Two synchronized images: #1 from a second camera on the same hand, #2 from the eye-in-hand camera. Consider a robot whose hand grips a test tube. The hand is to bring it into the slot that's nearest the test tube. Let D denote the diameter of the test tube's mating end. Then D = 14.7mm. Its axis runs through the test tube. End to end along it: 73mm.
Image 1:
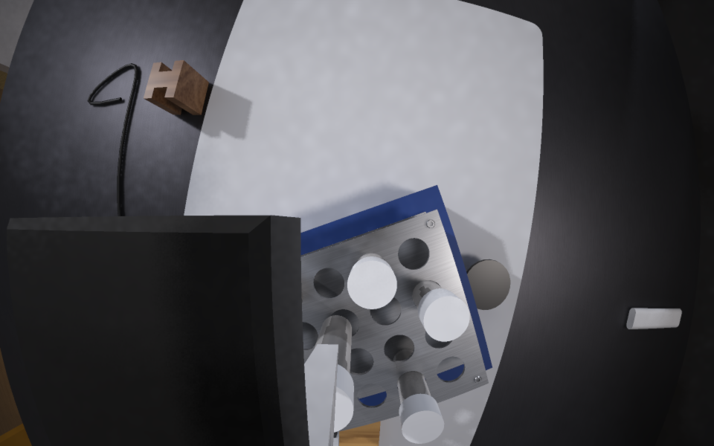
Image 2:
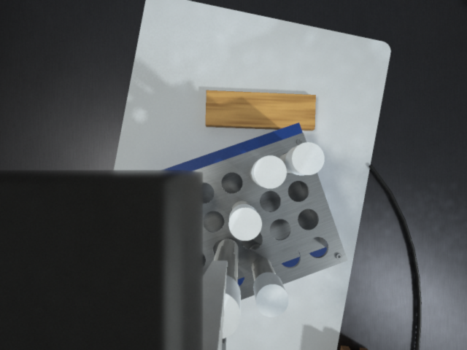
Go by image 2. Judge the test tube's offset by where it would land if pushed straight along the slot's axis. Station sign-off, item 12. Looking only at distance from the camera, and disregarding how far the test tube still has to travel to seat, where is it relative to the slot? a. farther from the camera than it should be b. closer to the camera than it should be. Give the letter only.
b

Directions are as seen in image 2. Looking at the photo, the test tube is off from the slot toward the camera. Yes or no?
Yes

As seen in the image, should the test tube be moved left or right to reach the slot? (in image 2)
Left
